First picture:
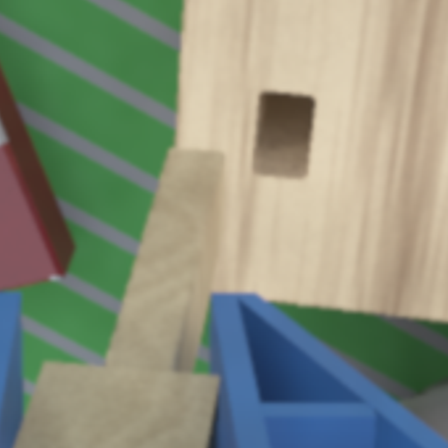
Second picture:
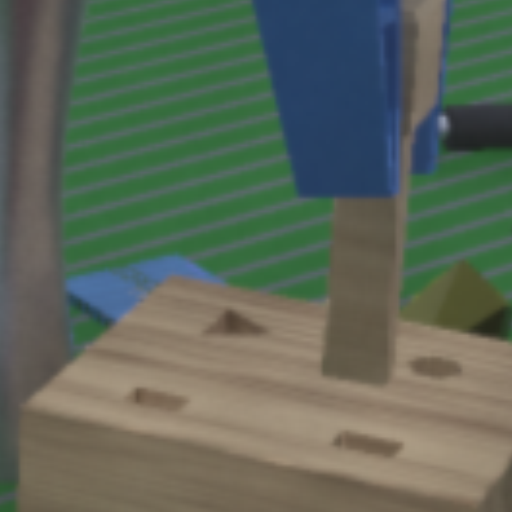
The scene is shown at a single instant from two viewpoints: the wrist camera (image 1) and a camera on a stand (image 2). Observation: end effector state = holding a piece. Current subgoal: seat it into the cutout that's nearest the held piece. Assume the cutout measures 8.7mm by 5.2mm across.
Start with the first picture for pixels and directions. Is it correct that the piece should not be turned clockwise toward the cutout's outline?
No
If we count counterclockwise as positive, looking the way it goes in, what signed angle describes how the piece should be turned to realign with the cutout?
-3°
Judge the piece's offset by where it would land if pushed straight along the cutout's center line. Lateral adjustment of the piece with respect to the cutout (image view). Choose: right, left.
Right
